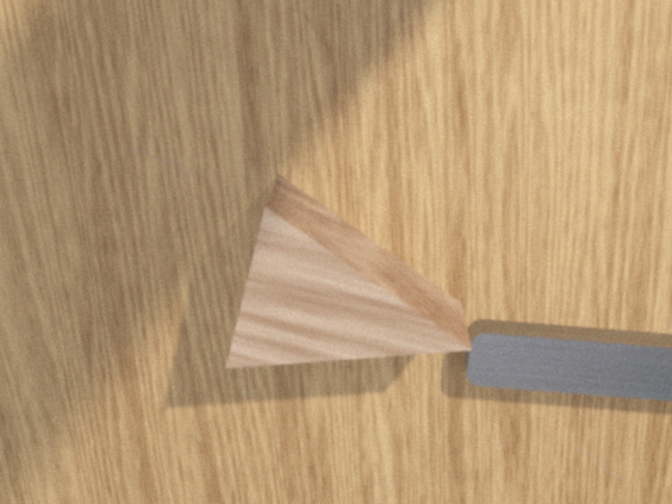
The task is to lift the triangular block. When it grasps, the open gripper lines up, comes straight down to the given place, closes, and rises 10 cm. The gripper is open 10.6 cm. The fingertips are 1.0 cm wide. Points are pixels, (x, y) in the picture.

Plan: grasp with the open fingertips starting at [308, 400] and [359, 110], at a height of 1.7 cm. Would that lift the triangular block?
Yes.
